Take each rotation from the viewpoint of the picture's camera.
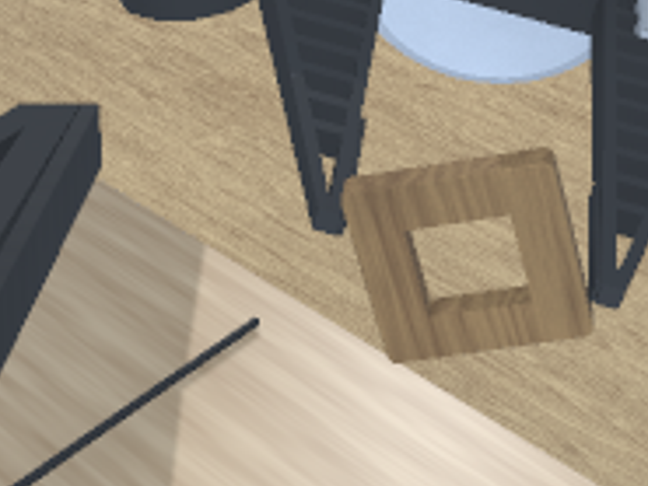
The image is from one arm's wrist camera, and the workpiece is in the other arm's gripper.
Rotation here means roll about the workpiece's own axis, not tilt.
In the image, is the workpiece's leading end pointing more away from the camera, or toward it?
Toward

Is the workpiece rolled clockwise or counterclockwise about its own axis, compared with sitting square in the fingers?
Counterclockwise
